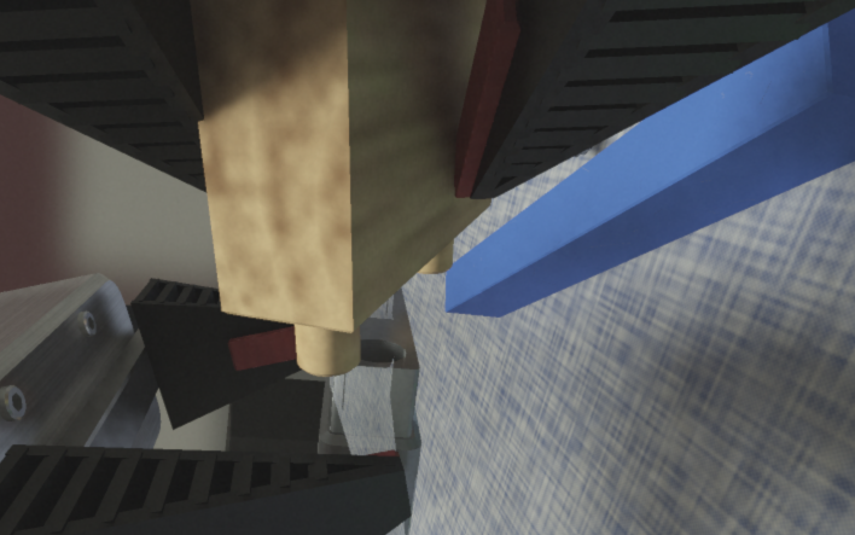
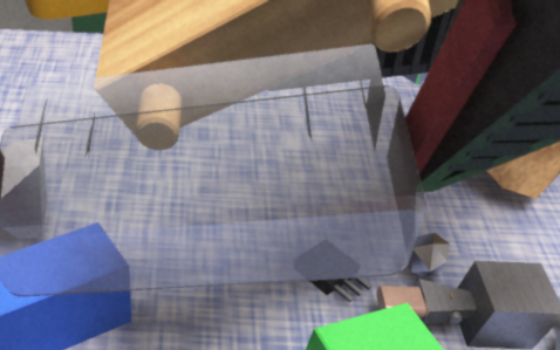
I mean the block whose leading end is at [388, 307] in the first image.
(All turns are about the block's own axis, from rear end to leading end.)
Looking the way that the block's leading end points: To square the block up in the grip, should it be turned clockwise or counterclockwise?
counterclockwise
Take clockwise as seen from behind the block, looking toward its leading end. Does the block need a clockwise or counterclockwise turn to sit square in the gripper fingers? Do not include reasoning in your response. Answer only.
counterclockwise
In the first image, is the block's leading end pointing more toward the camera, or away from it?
away
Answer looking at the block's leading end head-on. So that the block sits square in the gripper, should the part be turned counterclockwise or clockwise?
clockwise
